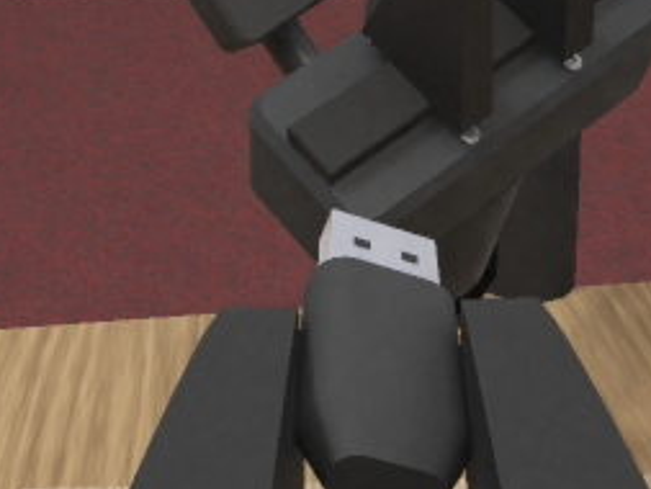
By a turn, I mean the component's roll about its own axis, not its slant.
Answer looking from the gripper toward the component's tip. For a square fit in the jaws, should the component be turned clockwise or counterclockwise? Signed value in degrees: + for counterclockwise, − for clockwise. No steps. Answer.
22
